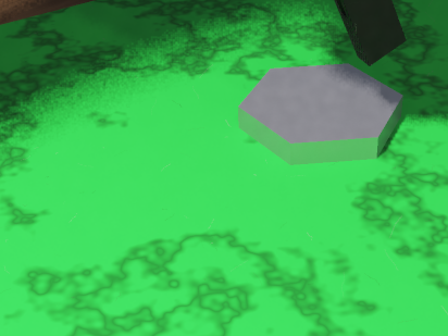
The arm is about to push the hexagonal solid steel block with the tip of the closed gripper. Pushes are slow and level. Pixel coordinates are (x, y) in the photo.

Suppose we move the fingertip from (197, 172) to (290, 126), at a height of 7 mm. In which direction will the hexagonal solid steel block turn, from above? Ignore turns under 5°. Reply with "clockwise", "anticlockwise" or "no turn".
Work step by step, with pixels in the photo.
In the photo, it goes mostly right.
The center of mass is at (320, 111).
The push's line passes through the center of mass.
Pushing right, through the center of mass, slides it with almost no turn.
Answer: no turn
